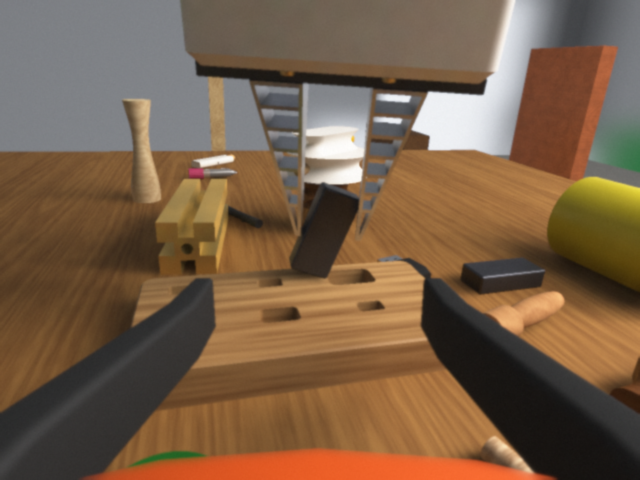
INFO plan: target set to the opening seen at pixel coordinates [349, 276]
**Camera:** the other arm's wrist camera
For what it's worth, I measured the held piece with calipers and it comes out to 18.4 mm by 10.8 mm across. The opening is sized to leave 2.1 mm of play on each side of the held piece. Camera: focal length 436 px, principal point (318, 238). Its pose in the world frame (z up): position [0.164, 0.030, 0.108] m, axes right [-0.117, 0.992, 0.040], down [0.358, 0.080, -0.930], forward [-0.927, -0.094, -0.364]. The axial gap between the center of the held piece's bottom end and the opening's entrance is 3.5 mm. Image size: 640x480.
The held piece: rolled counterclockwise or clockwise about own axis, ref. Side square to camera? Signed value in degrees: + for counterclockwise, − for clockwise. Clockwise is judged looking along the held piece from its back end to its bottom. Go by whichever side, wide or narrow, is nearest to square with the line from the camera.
17
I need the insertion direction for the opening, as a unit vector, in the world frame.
[0.00, 0.00, -1.00]
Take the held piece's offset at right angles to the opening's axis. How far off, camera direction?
2.3 mm too close to the camera.
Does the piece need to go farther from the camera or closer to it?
Farther from the camera, by 2.3 mm.
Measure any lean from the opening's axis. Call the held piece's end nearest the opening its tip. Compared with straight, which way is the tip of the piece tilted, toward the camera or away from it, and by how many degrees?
Toward the camera, 4°
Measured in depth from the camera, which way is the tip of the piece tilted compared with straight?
Toward the camera
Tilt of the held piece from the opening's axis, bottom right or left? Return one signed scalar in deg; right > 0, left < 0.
-20
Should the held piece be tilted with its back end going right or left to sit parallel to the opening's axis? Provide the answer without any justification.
Left
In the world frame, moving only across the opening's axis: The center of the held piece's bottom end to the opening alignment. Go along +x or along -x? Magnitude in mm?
-x, 3.7 mm
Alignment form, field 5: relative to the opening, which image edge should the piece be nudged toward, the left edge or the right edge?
Right edge
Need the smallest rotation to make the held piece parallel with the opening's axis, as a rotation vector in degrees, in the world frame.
[20, 5, 0]
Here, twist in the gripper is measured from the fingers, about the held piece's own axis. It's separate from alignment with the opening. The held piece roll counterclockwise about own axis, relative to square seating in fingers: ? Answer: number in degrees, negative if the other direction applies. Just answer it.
13
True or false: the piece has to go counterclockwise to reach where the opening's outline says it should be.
True.
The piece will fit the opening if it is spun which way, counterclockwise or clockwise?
counterclockwise
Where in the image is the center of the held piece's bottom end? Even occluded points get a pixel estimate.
(307, 269)
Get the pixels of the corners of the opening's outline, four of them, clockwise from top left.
(323, 271), (366, 268), (377, 281), (331, 285)
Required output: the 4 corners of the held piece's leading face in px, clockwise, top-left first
(289, 260), (321, 270), (324, 279), (291, 268)
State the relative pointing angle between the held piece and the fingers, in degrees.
24°
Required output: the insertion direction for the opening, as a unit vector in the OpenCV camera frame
[-0.04, 0.93, 0.36]
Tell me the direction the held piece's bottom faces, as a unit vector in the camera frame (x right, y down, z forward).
[-0.38, 0.87, 0.30]
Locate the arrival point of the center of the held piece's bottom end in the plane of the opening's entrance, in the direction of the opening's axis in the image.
(306, 276)
